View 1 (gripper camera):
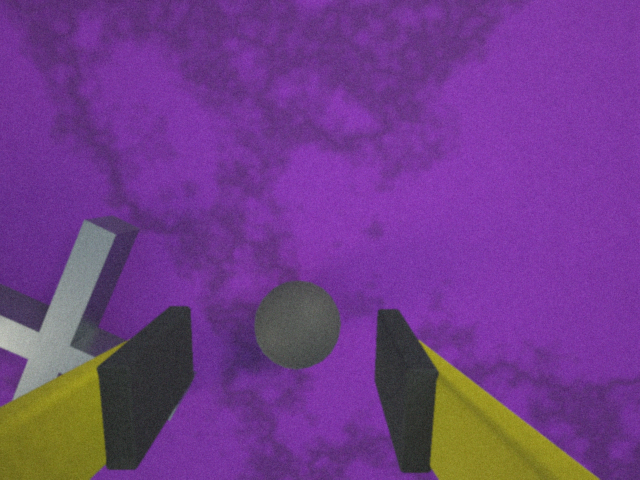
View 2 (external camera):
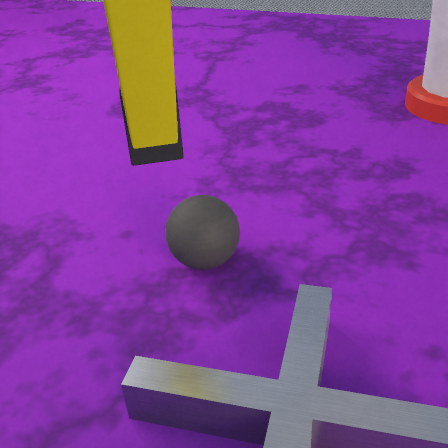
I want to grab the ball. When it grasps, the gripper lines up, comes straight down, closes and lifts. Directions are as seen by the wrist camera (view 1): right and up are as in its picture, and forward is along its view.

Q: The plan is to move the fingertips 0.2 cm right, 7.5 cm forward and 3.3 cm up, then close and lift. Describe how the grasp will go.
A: The fingers miss it, and close on air.
